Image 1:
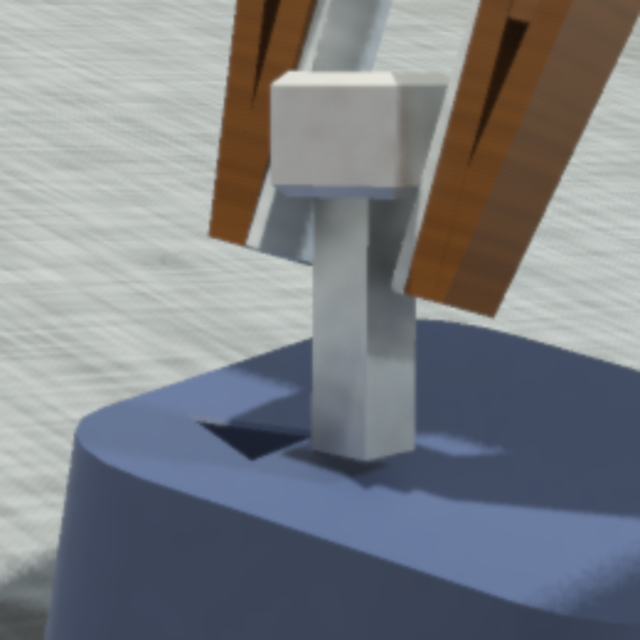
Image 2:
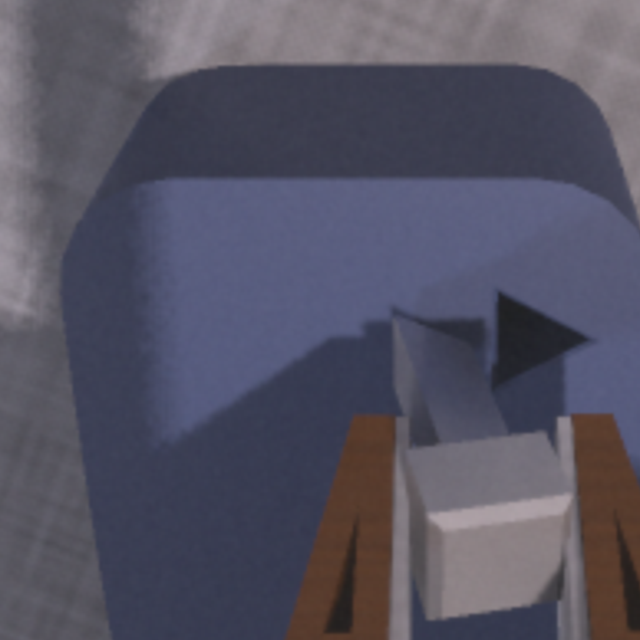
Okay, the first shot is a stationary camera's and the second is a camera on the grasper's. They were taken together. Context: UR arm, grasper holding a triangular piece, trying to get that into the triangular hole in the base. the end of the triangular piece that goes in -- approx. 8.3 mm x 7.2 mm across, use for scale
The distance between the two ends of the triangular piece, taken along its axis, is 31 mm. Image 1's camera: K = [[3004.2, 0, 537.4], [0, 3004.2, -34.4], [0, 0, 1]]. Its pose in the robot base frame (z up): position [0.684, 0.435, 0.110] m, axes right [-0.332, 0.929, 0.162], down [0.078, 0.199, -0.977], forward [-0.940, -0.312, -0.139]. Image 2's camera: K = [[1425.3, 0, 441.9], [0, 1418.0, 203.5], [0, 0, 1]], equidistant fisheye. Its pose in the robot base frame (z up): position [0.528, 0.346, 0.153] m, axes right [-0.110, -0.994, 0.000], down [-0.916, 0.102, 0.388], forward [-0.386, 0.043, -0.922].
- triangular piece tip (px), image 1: (363, 457)
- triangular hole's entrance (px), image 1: (253, 435)
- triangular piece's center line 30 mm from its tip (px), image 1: (366, 83)
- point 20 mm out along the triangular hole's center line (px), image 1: (290, 198)
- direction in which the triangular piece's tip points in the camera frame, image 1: [-0.01, 1.00, -0.04]
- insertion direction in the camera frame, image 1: [-0.16, 0.98, 0.14]
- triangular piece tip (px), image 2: (418, 347)
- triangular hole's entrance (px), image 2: (528, 341)
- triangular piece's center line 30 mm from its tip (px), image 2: (499, 559)
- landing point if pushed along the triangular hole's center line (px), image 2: (419, 341)
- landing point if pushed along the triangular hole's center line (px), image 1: (361, 470)

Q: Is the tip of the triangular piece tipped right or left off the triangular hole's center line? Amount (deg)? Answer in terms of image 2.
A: left, 12 degrees

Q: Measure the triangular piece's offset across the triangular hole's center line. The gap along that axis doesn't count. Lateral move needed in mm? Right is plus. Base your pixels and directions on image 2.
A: 10 mm

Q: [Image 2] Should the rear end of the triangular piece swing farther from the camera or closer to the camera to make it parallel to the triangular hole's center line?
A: closer
